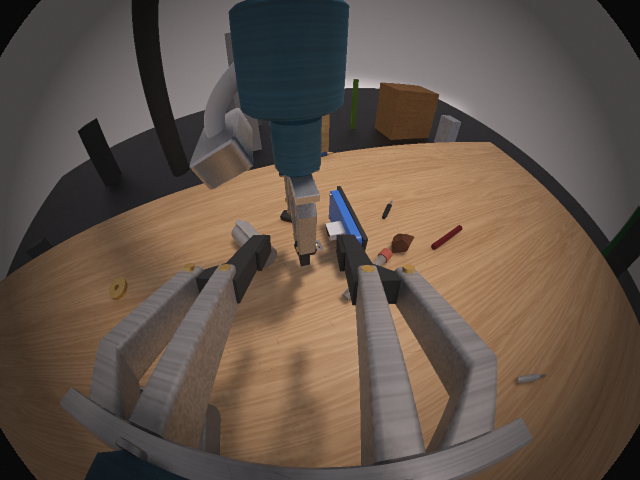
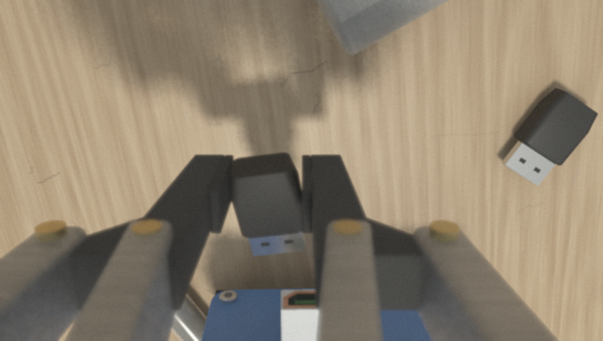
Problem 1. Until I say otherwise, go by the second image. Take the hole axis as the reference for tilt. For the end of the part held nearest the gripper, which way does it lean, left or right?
left

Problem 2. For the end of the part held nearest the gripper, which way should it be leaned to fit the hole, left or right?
right

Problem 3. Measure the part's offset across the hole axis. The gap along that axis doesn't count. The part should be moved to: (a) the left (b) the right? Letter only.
b

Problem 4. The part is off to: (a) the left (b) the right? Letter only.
a

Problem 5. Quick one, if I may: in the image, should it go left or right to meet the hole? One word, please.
right

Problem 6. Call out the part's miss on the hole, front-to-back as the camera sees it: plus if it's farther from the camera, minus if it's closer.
+9.2 mm

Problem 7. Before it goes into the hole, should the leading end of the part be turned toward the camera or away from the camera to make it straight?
toward
